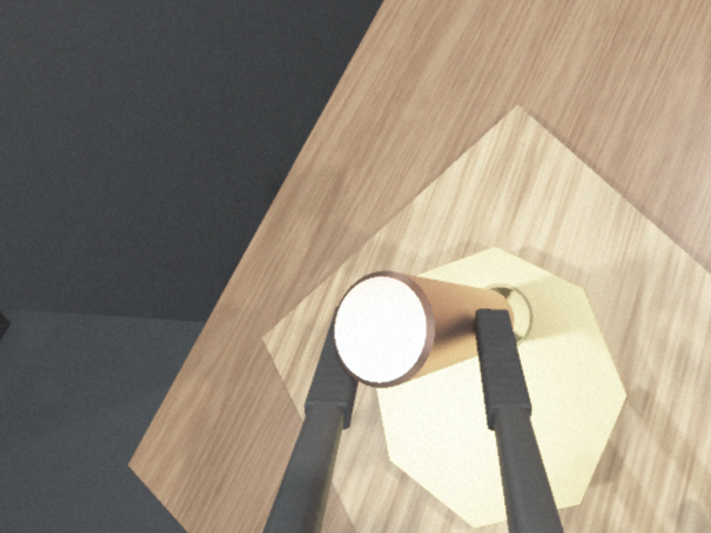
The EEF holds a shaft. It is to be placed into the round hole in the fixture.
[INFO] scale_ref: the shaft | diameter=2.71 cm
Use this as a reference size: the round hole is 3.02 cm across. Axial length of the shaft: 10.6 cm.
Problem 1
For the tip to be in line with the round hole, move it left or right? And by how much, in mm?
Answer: Right, 0.2 mm

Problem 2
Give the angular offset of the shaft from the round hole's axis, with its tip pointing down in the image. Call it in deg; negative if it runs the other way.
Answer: -4

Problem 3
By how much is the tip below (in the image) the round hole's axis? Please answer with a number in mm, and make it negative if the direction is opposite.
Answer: 3.1

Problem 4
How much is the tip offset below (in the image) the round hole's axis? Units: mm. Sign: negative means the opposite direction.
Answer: 3.1

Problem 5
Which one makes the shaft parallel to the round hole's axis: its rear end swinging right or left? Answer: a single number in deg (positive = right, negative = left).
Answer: -1
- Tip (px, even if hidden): x=485, y=319
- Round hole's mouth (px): x=499, y=316
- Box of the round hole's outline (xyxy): [471, 286, 529, 347]
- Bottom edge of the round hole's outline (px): x=501, y=347
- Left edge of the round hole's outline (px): x=471, y=317
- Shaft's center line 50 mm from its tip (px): x=451, y=322
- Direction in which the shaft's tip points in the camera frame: [0.32, 0.25, 0.91]
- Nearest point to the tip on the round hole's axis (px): x=485, y=312
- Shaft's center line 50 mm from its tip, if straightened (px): x=450, y=311
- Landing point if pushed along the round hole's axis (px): x=499, y=322
